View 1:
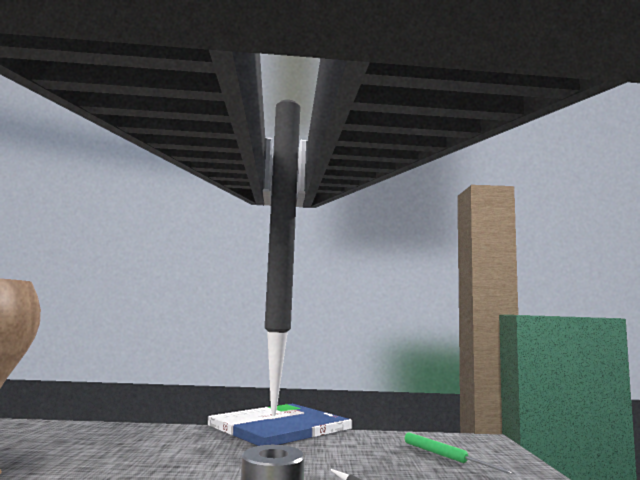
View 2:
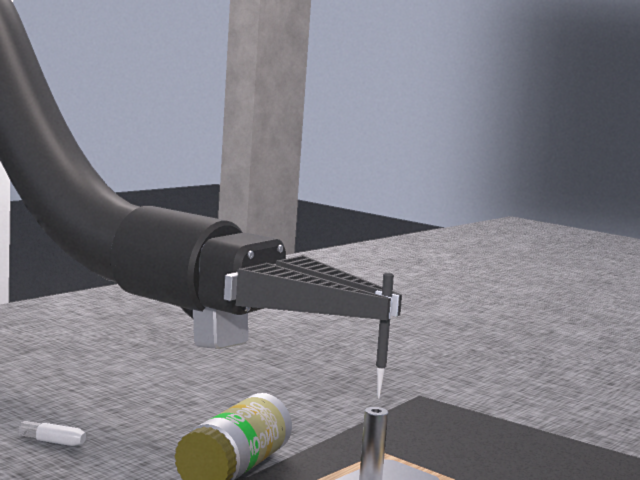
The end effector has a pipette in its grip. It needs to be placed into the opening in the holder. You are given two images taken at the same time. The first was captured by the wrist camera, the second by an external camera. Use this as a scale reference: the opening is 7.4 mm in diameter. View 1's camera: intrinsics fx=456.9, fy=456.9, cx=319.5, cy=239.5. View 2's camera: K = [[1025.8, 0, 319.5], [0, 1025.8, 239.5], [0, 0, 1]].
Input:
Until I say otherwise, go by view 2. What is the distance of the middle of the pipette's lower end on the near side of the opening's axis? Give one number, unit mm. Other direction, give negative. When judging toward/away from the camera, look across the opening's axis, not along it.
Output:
-0.1

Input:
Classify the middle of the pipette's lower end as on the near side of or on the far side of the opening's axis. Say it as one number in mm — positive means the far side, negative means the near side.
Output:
0.1
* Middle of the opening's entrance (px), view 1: (273, 453)
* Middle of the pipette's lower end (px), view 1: (273, 416)
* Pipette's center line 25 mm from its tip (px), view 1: (278, 315)
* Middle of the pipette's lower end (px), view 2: (378, 398)
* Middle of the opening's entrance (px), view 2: (376, 410)
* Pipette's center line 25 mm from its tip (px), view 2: (381, 361)
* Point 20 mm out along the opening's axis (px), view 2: (378, 381)
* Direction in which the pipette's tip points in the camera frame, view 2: [-0.07, 0.98, 0.18]
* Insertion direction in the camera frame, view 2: [-0.07, 0.98, 0.18]
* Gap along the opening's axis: 8.8 mm
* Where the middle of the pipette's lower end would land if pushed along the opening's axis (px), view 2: (377, 410)
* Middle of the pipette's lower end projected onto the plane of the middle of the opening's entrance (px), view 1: (271, 452)
